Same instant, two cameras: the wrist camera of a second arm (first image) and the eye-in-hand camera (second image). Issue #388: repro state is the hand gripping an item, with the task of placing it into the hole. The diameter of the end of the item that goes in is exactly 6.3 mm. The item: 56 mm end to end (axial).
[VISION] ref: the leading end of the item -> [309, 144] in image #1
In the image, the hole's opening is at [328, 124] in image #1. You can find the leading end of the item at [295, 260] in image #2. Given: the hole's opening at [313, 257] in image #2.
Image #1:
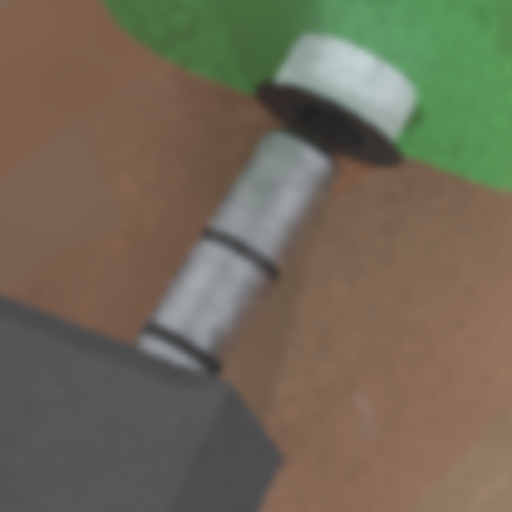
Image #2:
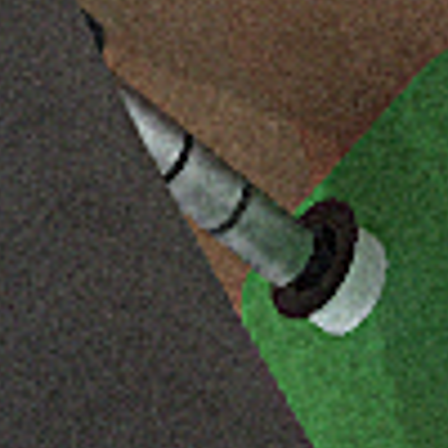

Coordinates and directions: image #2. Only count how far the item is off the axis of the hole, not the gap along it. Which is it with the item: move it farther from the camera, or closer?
Move it farther from the camera, 2 mm.
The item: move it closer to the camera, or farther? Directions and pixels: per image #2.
Farther
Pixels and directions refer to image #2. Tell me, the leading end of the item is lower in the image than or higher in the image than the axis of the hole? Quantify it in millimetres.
lower, 1 mm
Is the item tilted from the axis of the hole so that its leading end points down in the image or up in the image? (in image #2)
down
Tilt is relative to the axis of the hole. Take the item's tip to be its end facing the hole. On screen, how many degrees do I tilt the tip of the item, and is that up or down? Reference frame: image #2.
4°, up
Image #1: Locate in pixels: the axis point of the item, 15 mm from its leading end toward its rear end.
[196, 326]
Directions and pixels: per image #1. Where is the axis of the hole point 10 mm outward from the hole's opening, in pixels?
[263, 244]
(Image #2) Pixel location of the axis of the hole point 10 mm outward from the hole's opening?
[233, 202]
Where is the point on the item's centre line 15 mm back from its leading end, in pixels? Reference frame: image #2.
[180, 168]
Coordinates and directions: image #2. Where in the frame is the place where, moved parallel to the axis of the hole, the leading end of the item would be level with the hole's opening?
[316, 275]
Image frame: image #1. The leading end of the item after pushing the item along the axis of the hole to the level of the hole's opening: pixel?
[326, 113]
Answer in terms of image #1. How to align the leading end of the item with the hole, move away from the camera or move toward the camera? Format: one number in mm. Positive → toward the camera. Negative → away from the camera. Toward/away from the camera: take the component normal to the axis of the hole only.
-2
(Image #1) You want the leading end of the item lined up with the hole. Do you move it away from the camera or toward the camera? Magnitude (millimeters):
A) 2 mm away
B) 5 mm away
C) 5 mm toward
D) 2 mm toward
A
